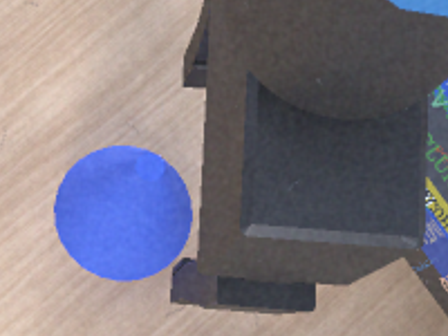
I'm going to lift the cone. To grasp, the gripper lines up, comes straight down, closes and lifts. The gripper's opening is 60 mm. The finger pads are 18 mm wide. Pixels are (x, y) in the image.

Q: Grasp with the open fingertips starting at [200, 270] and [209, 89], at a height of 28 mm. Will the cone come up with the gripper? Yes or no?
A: No
